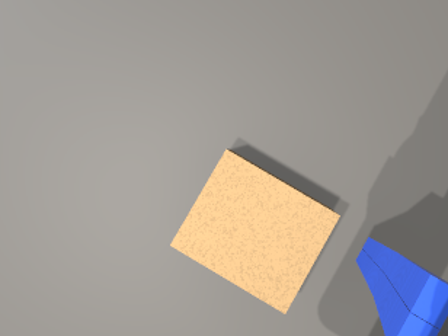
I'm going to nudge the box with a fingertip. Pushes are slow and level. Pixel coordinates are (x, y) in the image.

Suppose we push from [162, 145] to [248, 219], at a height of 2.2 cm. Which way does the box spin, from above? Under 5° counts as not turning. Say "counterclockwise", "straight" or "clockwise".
straight
